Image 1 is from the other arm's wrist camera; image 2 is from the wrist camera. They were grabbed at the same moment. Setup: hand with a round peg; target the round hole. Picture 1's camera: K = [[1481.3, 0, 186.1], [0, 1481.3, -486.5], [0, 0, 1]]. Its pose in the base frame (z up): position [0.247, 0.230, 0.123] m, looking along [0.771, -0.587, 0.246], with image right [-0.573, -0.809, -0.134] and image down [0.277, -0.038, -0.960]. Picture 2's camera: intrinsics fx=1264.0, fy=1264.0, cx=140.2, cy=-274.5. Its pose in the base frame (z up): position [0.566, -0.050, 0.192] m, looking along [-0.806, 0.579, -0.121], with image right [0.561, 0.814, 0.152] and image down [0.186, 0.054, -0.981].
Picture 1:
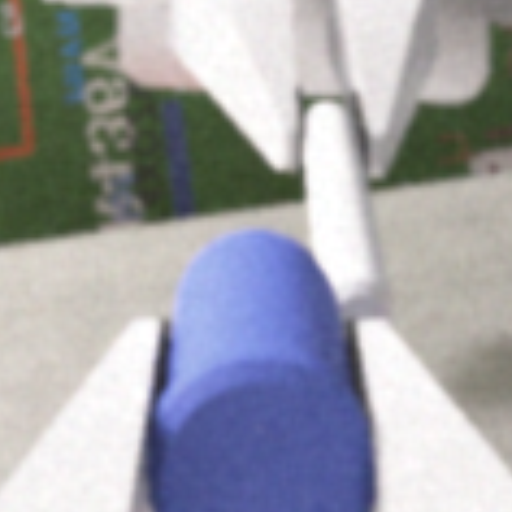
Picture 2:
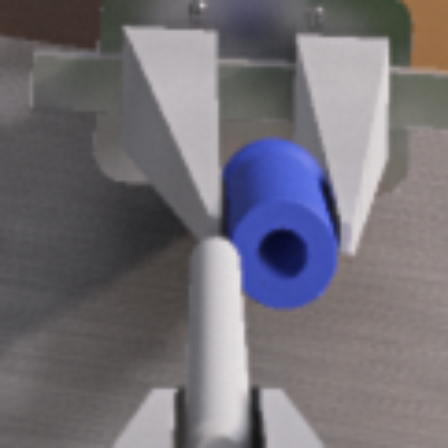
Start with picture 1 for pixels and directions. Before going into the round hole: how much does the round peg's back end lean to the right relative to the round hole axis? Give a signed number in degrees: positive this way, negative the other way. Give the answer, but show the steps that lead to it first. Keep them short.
Tip at [359, 320]
50 mm back along its center line: [335, 171]
If it were straight, that would be at [334, 171]
The difference has a component of 1.1 px to the right
At about 6.35 px/mm, that's 1.1 / 6.35 = 0.2 mm
Its back end leans asin(0.2 / 50) = 0° that way
Answer: 0
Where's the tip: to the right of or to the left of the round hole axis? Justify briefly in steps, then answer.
Tip at [359, 320], round hole at [258, 313]
Gap along the axis ≈ 1.1 mm
Pushed straight in, it lands at [360, 324]
Its miss has a component of 100.7 px to the right
Scale that way ≈ 8.1 px/mm
Offset = 100.7 / 8.1 = 12.4 mm
Answer: Right
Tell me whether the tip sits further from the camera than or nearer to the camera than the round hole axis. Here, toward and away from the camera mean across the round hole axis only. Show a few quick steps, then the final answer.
Picture 1: tip at [359, 320], round hole at [258, 313]
Picture 2: tip at [214, 259], round hole at [283, 254]
Let g be the gap along the axis, d the offset away from picture 1's camera, and s the offset to the right in picture 1
s ≈ 12.4 mm
In picture 1 it looks -0.8 mm out along the axis: 0.41 g - 0.91 d + 0.07 s = -0.8
In picture 2 it looks -0.9 mm out along the axis: 0.34 g + 0.9 d - 0.27 s = -0.9
Solving: g = 1.1 mm, d = 2.3 mm
Answer: Further
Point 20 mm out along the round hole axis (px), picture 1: [256, 245]
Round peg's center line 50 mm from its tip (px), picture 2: [217, 385]
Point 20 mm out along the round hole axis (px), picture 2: [290, 296]
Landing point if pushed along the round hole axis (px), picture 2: [214, 257]
